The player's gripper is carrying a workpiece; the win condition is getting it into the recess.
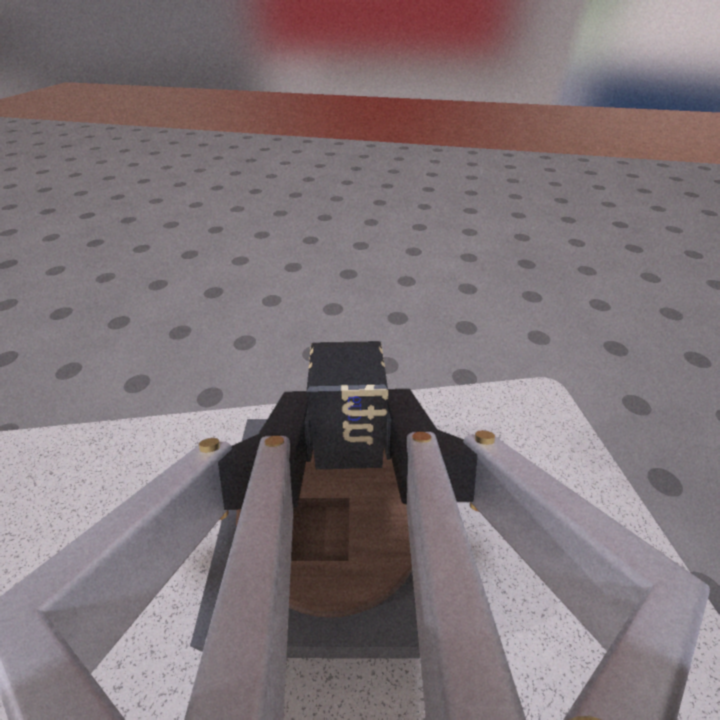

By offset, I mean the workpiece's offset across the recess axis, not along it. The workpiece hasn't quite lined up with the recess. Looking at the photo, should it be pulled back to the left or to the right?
It should be pulled back to the left.

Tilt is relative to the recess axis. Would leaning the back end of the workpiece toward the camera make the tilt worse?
No

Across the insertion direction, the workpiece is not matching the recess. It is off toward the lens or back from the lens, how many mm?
Back from the lens, 9.9 mm.

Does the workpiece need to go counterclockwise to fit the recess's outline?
No

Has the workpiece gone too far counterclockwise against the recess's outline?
Yes
